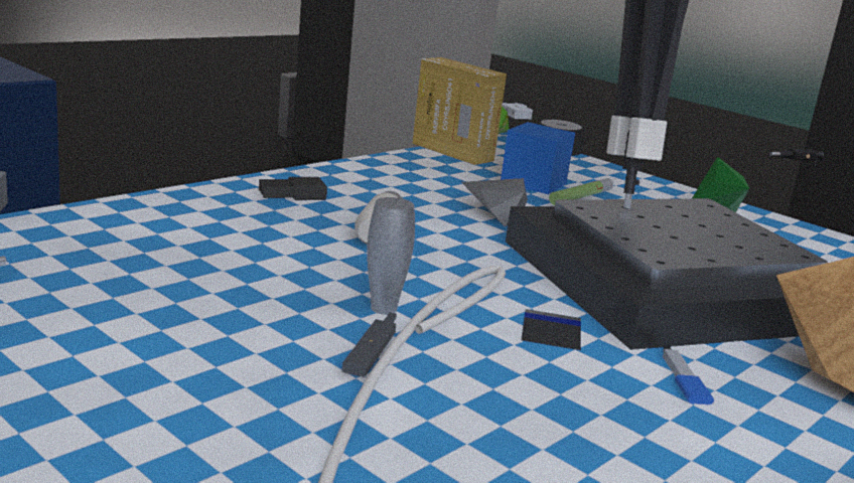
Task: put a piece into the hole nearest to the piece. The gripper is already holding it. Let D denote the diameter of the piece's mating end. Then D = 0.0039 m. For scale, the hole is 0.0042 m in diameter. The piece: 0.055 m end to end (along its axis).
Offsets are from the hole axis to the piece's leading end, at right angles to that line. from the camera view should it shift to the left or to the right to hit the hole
to the left
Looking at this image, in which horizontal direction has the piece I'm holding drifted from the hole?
To the right.
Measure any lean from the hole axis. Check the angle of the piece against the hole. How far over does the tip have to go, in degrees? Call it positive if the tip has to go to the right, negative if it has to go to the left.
-2.7°
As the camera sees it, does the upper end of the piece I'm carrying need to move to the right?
Yes
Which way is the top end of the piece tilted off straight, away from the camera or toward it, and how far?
Away from the camera, 11.7 degrees
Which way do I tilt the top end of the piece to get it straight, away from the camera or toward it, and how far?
Toward the camera, 11.7 degrees
